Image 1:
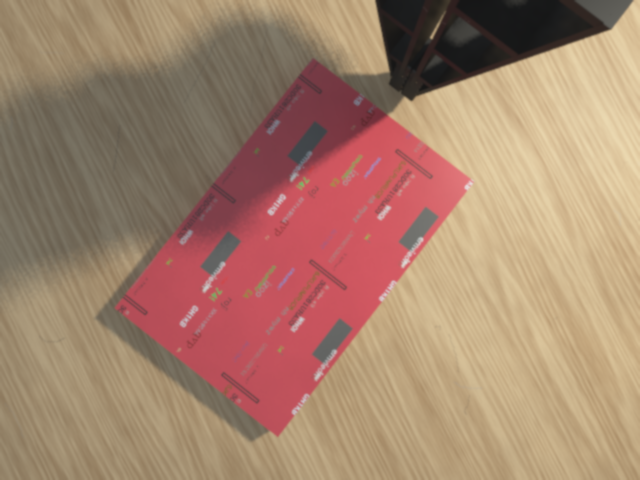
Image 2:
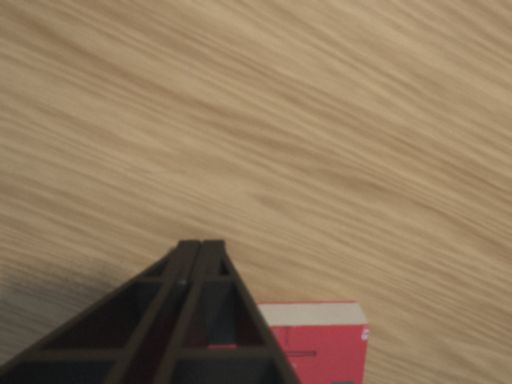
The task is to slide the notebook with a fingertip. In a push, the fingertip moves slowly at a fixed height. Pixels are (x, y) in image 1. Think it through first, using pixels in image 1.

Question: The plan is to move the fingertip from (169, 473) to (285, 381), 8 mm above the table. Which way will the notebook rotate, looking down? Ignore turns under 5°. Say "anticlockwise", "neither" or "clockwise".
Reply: Center of mass: (296, 244)
Looking along the push, its line passes 47 mm right of the center of mass.
Pushing on the right turns it counterclockwise.
Answer: anticlockwise
